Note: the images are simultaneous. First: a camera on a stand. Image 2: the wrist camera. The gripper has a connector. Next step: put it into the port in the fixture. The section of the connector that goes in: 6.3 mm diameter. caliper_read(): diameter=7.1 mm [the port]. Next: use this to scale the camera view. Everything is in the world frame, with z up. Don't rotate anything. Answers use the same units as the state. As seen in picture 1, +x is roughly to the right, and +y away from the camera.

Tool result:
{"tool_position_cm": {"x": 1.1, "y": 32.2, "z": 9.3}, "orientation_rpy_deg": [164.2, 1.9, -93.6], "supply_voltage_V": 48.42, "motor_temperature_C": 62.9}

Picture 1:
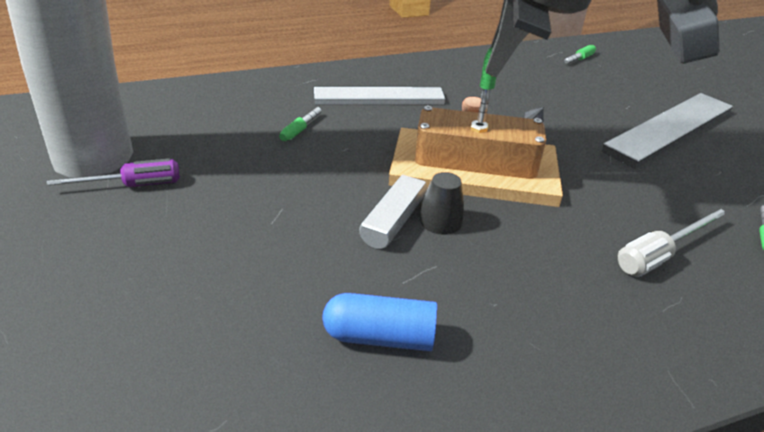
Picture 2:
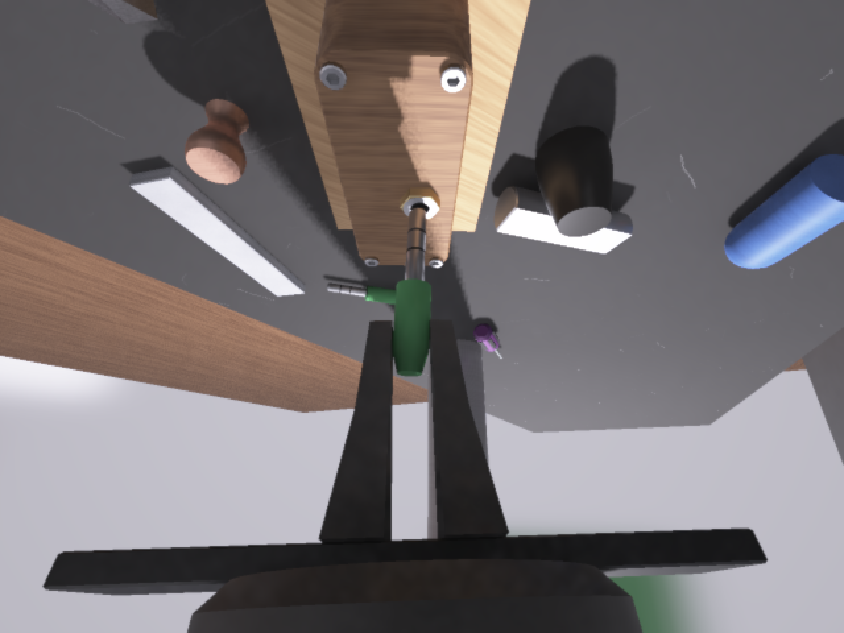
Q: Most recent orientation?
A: [164.2, 1.9, -93.6]
